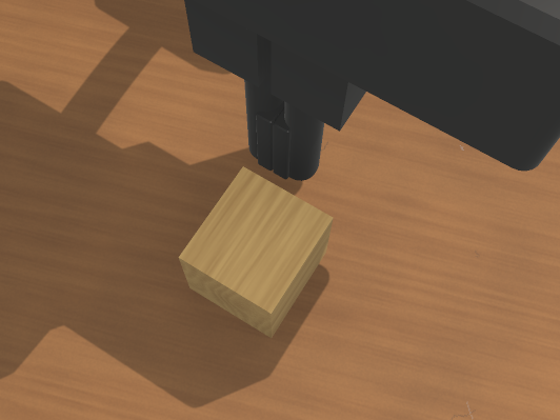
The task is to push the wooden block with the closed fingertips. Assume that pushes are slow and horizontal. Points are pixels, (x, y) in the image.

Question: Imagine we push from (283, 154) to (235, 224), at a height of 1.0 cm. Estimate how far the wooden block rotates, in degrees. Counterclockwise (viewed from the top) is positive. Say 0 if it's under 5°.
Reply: 26
